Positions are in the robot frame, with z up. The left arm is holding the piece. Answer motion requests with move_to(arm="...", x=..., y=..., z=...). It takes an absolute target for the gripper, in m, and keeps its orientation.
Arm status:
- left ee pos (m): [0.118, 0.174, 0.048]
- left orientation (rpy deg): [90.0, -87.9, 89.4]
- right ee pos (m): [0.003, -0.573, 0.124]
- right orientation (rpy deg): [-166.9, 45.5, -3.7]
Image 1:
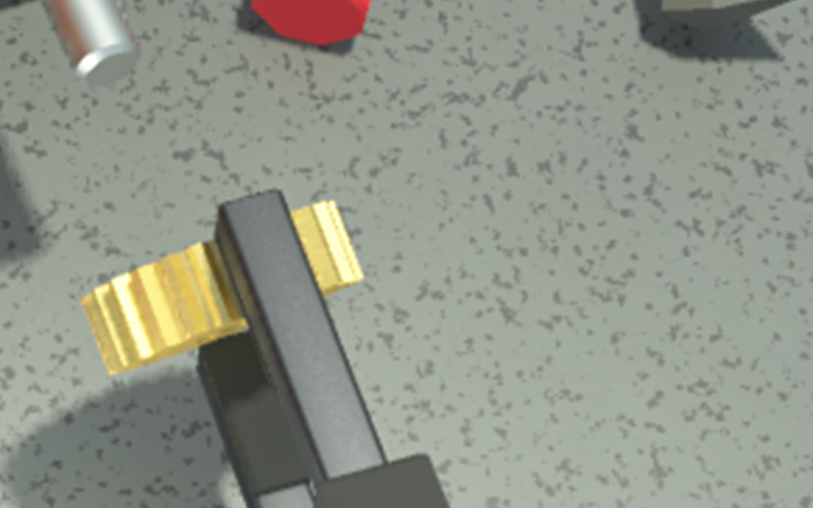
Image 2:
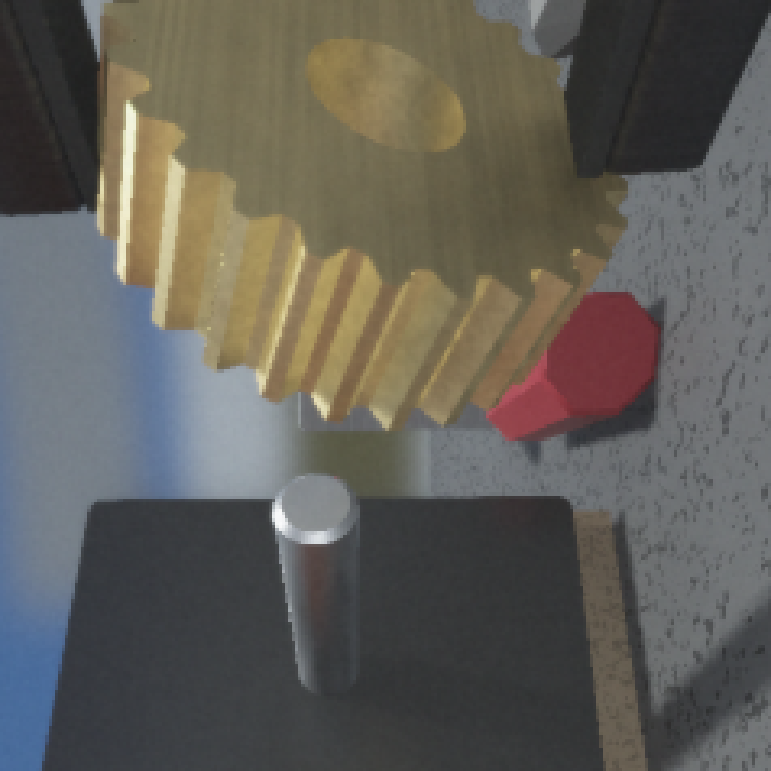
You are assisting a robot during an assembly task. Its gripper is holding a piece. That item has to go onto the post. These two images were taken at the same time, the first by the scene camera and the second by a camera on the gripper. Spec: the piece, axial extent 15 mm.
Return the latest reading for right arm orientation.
[-166.9, 45.5, -3.7]
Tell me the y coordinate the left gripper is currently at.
0.174
